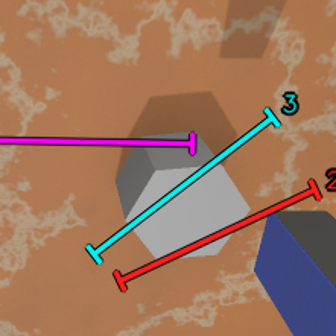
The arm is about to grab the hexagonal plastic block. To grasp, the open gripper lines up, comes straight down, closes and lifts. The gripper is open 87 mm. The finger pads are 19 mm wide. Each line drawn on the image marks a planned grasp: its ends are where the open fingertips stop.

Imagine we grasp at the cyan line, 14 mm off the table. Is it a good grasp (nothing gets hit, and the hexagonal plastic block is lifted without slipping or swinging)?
Yes
